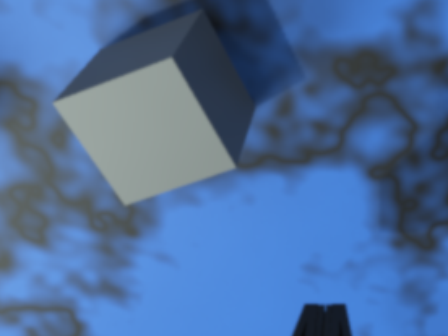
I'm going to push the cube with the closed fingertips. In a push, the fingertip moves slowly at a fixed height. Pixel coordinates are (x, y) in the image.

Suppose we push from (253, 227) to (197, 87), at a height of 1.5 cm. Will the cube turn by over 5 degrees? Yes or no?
Yes
